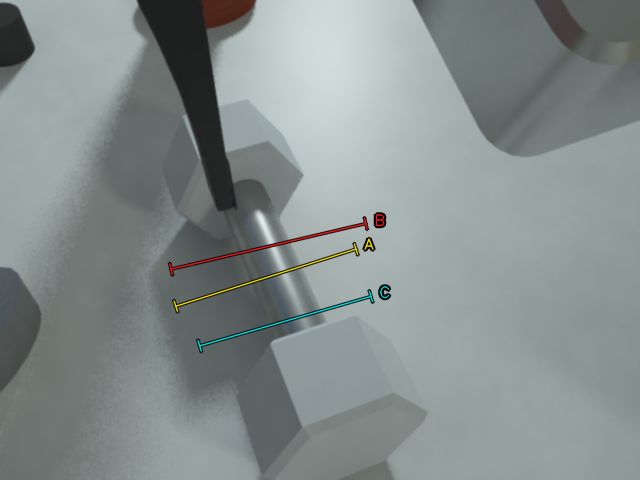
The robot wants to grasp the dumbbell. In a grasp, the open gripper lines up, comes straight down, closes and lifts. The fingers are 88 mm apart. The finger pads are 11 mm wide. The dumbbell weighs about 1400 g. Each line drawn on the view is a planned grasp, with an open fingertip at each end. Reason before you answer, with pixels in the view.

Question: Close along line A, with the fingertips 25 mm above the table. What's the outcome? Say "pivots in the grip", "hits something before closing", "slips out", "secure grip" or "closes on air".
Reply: Open fingertips: [175, 306] and [356, 249]
Way in: clear.
The fingers overlap it by 17 mm from their tips.
Width at the pads: 23 mm
Once gripped, the pads press on it head-on.
Weight: about 1400 g
Center of mass: [274, 270], 2 mm horizontally from the middle of where it's gripped
The pads can hold that.
Answer: secure grip
